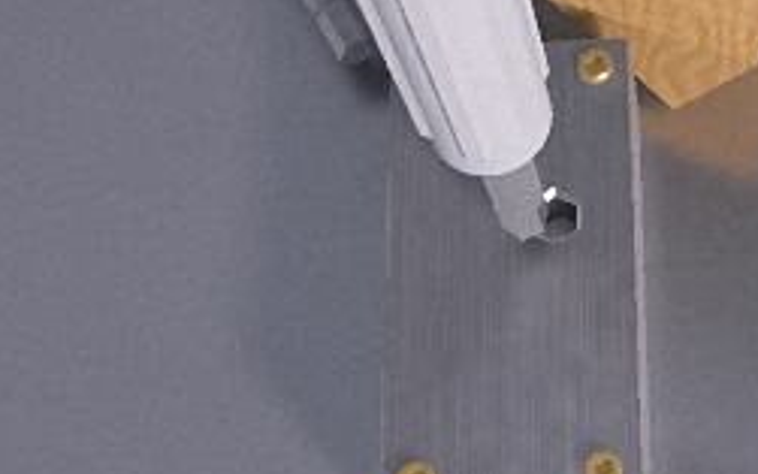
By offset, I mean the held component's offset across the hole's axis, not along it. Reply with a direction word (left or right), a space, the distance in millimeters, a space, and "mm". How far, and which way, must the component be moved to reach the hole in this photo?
right 4 mm
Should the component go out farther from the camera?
Yes
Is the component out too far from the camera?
No
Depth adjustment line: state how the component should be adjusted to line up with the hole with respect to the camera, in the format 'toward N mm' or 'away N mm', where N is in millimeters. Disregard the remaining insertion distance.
away 2 mm
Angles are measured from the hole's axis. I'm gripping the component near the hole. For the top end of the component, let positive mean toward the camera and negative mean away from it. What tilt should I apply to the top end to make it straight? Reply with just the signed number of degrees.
-2
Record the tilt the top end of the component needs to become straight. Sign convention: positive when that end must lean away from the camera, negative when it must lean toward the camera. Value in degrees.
2°
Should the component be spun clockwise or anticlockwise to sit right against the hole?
anticlockwise
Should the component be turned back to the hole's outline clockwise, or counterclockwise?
counterclockwise
